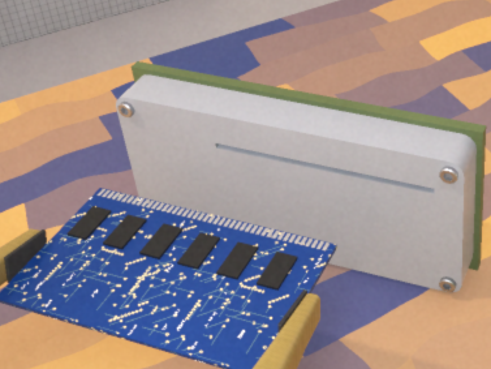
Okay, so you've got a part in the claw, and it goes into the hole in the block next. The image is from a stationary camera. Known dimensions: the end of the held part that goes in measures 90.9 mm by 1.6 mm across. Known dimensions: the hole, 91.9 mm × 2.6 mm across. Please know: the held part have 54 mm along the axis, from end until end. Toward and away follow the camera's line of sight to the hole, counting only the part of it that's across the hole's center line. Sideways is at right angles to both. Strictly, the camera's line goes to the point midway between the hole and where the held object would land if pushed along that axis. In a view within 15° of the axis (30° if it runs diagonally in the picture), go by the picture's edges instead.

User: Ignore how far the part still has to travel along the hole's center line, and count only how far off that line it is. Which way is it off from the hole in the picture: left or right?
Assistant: Left

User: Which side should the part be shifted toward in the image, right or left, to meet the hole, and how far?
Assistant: Right, 21.7 mm

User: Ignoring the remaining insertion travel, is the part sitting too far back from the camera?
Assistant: No.

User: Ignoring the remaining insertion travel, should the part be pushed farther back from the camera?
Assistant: Yes.

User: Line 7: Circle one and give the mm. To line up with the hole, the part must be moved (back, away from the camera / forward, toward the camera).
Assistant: Back, away from the camera, 4.2 mm
